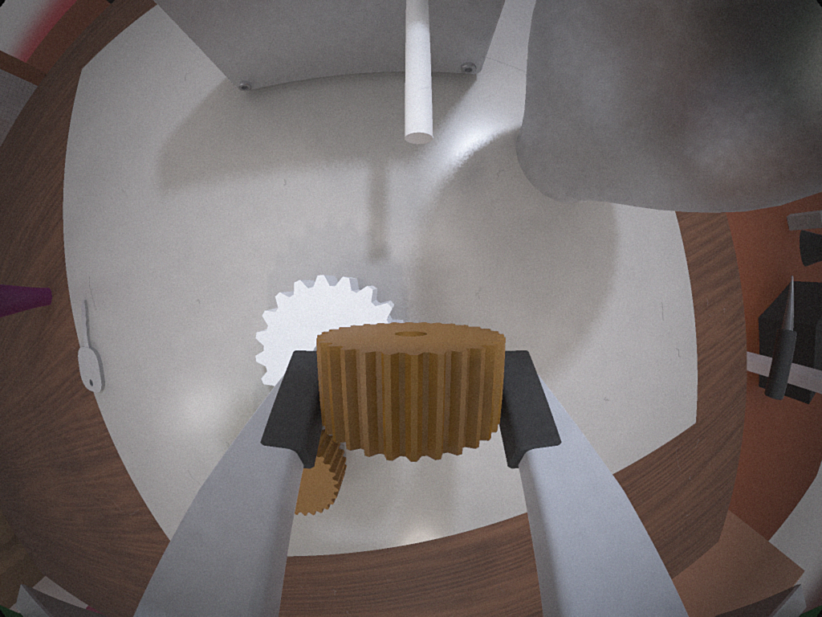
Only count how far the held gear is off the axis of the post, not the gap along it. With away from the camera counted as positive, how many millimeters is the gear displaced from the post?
-3.3 mm

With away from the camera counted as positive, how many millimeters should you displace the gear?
3.3 mm

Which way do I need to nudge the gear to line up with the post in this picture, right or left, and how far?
Right, 1.6 mm
